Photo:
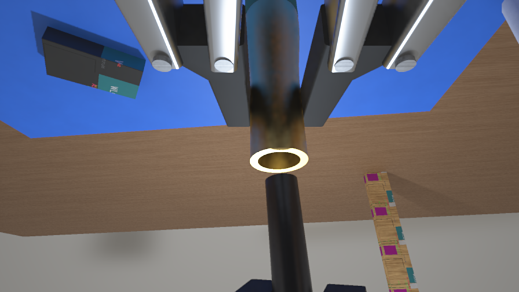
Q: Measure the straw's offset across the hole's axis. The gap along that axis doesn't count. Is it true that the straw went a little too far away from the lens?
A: No

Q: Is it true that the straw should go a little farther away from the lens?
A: Yes

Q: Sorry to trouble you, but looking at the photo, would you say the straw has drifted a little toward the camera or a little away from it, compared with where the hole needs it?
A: toward

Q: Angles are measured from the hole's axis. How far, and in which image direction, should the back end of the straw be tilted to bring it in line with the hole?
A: 2° to the left

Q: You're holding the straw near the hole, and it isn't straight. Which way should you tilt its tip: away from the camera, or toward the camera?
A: toward
